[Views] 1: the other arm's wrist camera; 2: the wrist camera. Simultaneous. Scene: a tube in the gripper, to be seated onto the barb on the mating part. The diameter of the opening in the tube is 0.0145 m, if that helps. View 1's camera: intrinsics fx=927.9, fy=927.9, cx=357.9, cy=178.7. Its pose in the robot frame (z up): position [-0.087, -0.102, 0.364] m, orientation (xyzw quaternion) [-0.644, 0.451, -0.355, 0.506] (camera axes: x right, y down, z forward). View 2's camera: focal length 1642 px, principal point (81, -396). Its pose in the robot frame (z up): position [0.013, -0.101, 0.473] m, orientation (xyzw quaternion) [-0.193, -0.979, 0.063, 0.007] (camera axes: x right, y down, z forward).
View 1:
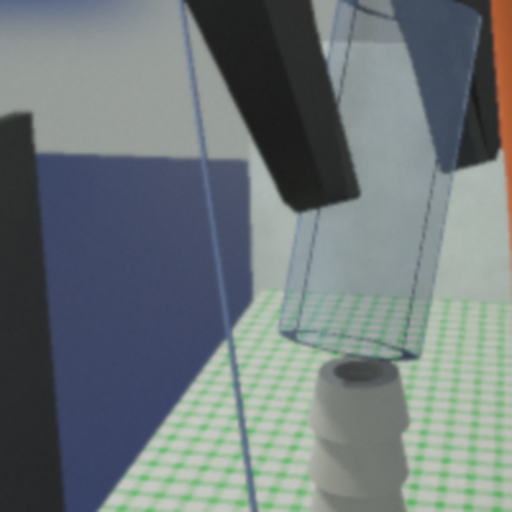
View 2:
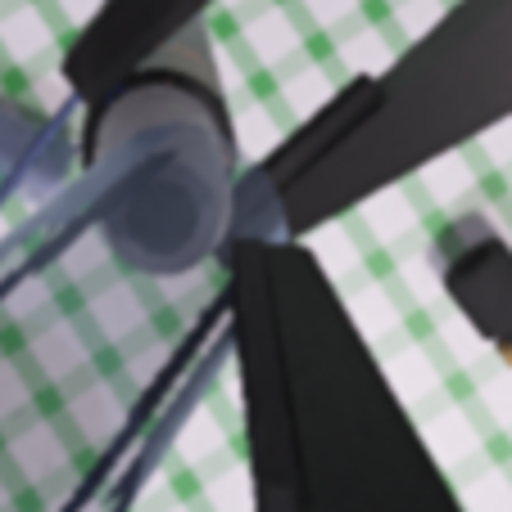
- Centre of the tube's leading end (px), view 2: (185, 228)
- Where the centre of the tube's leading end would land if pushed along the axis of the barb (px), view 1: (349, 376)
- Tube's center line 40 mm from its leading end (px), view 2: (34, 392)
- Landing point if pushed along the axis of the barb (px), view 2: (184, 216)
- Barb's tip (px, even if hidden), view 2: (161, 217)
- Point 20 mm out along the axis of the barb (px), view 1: (360, 227)
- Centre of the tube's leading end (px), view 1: (349, 344)
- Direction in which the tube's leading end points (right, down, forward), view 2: [0.33, 0.07, 0.94]
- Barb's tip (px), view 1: (359, 371)
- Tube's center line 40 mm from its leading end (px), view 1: (402, 48)
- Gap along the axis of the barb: 0.0044 m
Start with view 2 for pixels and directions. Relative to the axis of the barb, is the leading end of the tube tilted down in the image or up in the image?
Up
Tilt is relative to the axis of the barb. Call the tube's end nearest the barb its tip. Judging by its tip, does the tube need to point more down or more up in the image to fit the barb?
down
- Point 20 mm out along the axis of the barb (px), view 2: (164, 279)
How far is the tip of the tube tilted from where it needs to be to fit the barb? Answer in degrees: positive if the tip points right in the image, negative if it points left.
+17°
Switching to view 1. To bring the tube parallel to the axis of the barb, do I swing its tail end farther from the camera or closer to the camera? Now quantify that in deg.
Closer, 14 deg
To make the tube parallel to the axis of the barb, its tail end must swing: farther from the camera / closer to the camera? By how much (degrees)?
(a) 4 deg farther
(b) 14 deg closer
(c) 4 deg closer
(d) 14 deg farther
b
